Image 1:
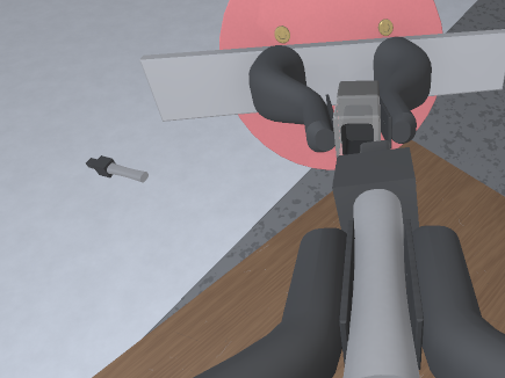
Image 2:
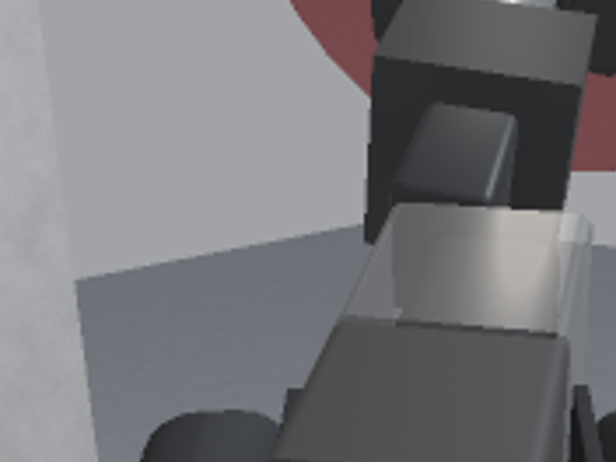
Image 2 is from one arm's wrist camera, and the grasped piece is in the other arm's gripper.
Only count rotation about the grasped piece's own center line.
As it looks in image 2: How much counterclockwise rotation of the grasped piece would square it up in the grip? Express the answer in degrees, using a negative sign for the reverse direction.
6

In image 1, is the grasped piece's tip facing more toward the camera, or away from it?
Away

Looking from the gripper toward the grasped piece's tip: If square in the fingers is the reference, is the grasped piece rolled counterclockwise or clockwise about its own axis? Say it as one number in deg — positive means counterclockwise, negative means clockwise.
6
